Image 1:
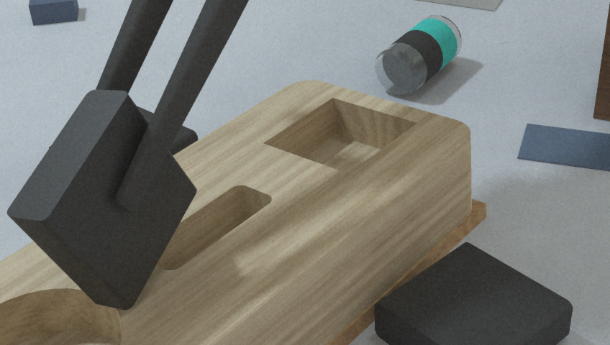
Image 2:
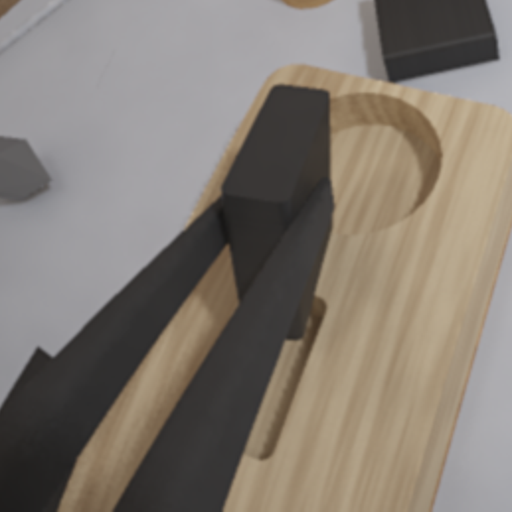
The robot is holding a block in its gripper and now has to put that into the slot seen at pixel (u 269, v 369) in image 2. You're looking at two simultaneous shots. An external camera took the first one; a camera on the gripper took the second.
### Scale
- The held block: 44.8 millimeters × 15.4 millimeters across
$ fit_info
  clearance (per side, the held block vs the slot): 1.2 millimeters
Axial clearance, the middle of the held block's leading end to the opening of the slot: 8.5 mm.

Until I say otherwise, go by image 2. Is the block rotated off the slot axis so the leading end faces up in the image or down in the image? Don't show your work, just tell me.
Down
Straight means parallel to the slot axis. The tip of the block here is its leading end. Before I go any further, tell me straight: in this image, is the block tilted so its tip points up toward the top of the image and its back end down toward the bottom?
No
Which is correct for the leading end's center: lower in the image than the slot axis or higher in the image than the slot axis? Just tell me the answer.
Higher
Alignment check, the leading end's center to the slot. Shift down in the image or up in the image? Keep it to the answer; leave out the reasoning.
Down
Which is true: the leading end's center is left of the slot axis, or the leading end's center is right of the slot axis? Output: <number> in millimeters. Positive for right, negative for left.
3
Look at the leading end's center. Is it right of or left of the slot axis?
Right
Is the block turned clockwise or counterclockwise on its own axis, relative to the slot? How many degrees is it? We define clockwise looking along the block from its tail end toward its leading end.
13.1 degrees counterclockwise
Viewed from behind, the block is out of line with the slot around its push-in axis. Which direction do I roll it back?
Clockwise
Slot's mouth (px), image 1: (207, 225)
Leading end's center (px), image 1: (146, 243)
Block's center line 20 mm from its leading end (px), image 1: (112, 203)
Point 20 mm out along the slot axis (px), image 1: (196, 172)
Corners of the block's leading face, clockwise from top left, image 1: (161, 183), (199, 187), (130, 311), (90, 303)
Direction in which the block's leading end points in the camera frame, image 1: [0.36, 0.62, 0.69]
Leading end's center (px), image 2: (290, 273)
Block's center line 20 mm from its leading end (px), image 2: (285, 215)
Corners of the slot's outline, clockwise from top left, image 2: (271, 281), (330, 300), (270, 464), (207, 440)
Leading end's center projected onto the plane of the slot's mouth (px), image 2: (298, 287)
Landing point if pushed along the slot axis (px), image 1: (152, 266)
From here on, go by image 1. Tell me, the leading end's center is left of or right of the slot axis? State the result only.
Left
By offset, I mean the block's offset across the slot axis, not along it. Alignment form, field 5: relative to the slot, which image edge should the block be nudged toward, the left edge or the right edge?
Right edge
